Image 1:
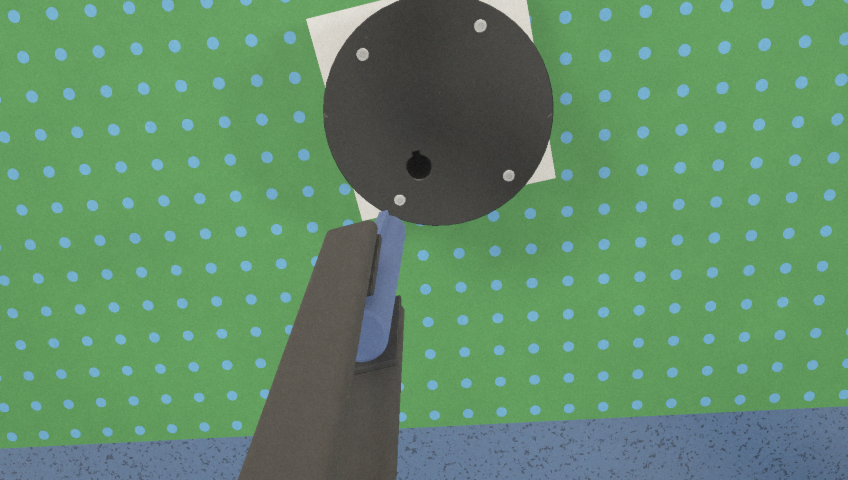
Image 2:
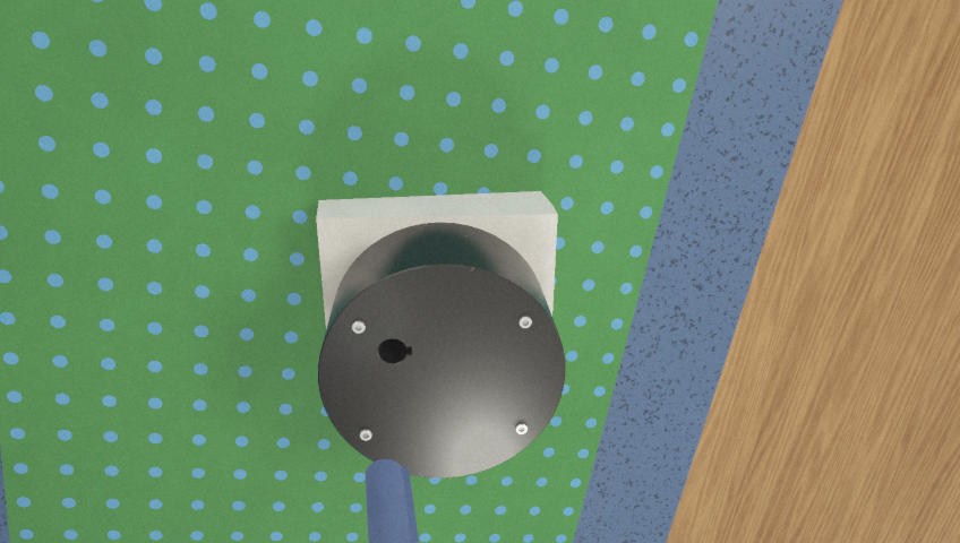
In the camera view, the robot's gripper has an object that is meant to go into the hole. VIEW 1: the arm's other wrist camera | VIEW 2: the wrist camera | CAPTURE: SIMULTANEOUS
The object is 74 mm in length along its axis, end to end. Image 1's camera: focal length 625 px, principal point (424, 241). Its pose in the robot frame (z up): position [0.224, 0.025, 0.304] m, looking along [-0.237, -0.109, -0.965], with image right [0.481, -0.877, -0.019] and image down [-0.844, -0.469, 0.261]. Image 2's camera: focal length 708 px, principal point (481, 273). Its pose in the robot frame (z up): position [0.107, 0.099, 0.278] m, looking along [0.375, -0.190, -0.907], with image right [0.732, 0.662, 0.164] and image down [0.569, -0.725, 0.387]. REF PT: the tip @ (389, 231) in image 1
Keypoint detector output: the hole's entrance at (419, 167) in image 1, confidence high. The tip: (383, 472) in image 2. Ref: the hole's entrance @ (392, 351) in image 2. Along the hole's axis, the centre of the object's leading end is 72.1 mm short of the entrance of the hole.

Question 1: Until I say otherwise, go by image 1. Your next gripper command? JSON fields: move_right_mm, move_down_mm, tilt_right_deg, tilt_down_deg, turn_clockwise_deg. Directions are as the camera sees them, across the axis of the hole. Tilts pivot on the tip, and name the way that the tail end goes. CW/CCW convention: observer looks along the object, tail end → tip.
{"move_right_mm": 7.5, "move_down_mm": -0.8, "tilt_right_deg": 1, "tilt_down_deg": 6, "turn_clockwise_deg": 2}
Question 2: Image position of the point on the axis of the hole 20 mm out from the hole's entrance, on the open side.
(418, 180)
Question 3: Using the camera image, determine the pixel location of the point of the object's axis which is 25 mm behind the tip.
(382, 255)
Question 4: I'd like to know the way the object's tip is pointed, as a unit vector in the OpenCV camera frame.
[0.01, -0.24, 0.97]
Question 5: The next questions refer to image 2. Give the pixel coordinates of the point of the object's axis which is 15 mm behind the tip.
(387, 517)
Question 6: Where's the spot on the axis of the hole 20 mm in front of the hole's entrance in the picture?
(390, 383)
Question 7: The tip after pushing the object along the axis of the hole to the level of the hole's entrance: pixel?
(394, 332)
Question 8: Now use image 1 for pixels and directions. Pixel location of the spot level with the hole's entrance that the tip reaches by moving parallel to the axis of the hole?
(399, 169)
